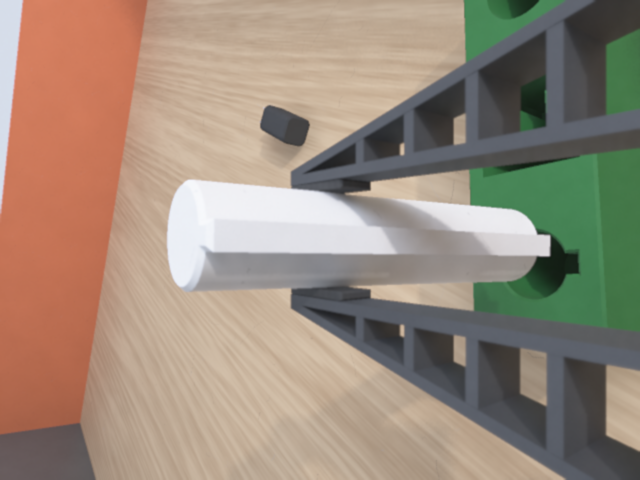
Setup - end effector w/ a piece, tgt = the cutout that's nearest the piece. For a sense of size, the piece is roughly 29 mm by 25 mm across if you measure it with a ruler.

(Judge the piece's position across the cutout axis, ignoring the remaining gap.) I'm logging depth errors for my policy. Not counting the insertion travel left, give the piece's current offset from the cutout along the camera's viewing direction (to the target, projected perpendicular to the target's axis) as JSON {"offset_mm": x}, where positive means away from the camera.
{"offset_mm": -3.9}
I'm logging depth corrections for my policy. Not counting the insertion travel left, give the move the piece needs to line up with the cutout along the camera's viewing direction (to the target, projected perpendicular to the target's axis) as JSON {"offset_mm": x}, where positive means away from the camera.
{"offset_mm": 3.9}
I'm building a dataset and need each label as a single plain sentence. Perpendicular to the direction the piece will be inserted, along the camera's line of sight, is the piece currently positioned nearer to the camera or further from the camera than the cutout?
It is positioned nearer to the camera.
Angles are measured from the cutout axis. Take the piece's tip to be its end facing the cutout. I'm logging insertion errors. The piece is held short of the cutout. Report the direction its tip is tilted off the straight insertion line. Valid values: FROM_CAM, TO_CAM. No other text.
TO_CAM
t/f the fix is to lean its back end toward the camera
true
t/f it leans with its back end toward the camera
false
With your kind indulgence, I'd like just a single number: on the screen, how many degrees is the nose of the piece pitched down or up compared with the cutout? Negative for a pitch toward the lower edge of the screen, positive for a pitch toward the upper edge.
+3°
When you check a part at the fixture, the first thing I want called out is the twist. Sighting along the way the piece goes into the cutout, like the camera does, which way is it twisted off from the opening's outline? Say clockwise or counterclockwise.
clockwise
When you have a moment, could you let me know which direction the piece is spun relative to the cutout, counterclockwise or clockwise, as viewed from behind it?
Clockwise
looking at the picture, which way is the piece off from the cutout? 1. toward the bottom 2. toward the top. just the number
2
